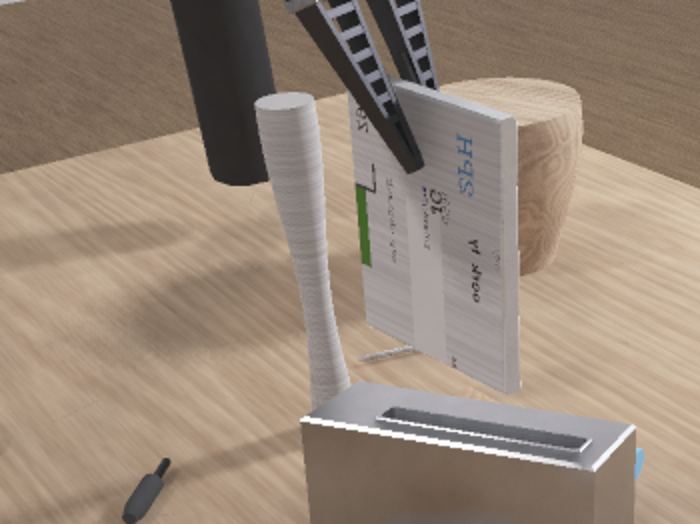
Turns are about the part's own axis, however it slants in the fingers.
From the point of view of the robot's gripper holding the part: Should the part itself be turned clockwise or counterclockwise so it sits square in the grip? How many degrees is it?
24.0° counterclockwise
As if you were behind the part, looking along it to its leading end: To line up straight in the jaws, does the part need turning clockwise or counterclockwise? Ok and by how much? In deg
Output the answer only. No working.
24.0° counterclockwise
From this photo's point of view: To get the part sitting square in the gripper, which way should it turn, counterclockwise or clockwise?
Counterclockwise
